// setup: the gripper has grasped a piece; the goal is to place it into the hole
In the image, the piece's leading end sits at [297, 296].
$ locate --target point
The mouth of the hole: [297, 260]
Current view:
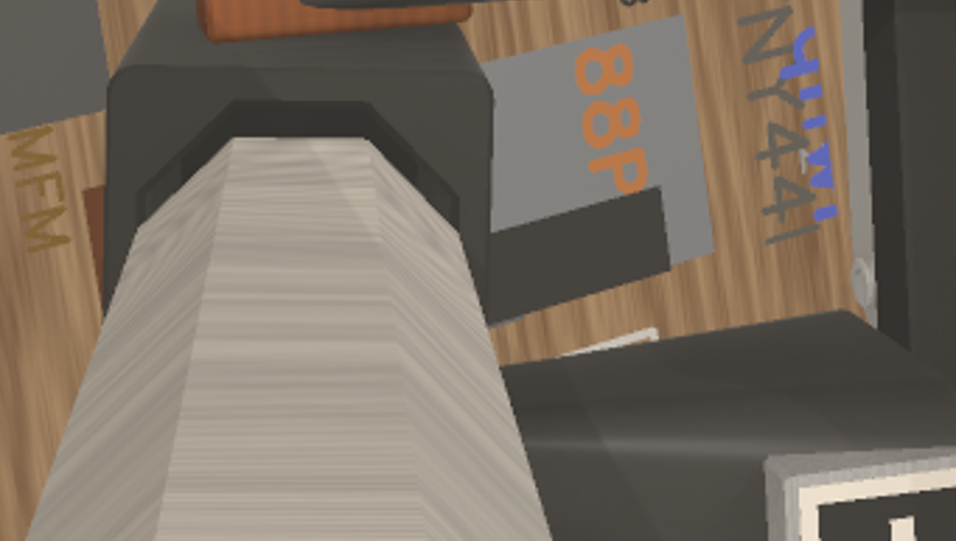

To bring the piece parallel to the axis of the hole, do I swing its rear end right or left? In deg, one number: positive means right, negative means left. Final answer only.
0
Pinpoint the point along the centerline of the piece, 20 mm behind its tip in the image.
[295, 373]
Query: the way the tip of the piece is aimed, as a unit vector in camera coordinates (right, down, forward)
[-0.06, -0.05, 1.00]
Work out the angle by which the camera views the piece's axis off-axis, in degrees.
13
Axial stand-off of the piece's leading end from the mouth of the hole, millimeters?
Hard to tell when looking along the axis: probably 0 to 19 mm. A side view would settle it.
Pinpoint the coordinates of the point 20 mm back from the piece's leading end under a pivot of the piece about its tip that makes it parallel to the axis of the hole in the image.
[295, 374]
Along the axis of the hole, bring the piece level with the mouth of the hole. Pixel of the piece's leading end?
[297, 260]
